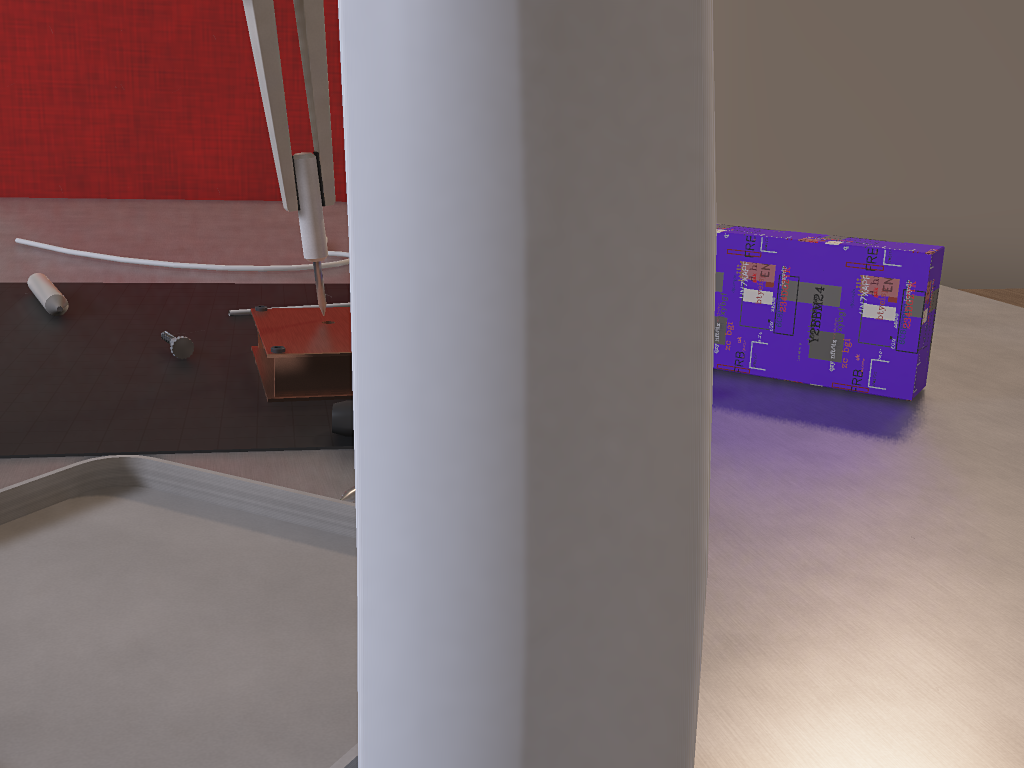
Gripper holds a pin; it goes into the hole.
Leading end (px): (323, 315)
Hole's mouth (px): (328, 322)
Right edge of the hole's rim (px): (335, 322)
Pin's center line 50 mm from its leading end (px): (311, 223)
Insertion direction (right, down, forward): [-0.04, 0.97, 0.25]
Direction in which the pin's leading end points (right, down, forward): [0.07, 0.94, 0.32]
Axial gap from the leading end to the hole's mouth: 2.0 mm
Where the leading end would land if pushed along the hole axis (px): (323, 319)
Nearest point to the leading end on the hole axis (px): (328, 318)

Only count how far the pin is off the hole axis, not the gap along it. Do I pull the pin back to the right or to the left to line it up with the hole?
right

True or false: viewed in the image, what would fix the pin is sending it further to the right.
True

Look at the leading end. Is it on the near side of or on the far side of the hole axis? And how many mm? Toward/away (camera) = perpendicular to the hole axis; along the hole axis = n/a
Hard to tell from this view: probably between 2.0 mm to the far side and 13.0 mm to the far side. A closer look or another angle would help.

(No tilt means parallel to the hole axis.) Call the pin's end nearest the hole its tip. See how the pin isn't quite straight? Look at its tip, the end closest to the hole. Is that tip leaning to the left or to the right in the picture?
Right
